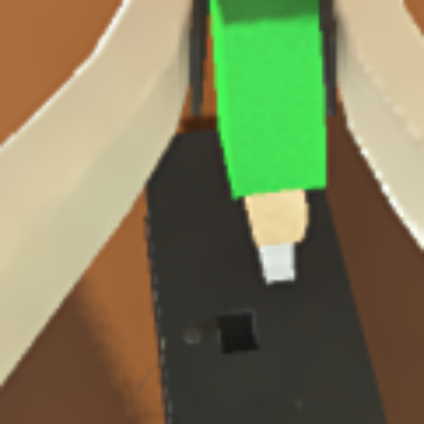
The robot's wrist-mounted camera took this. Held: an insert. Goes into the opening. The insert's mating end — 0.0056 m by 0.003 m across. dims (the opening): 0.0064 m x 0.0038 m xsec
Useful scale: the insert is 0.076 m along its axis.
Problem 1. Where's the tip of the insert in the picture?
[276, 264]
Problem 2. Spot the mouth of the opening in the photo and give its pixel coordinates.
[237, 331]
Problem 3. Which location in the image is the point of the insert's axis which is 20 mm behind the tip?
[269, 117]
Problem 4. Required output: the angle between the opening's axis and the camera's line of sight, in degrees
48
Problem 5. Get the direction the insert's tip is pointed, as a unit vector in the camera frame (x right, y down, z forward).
[0.04, 0.86, 0.50]
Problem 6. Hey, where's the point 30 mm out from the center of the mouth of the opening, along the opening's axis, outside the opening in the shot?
[223, 108]
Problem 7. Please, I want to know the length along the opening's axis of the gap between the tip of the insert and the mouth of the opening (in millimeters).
6.1
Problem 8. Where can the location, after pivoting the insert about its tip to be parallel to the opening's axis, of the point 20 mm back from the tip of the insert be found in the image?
[269, 117]
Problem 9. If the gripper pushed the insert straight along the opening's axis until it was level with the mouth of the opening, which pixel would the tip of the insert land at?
[278, 306]
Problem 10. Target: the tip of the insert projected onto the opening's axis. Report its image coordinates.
[234, 288]
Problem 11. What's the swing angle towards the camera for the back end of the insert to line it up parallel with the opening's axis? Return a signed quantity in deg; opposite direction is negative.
0
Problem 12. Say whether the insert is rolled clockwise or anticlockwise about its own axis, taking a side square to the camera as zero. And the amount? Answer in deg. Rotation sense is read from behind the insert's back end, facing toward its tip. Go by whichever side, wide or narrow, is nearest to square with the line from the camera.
7 deg anticlockwise
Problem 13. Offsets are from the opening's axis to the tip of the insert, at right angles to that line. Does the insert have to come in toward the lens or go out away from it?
in
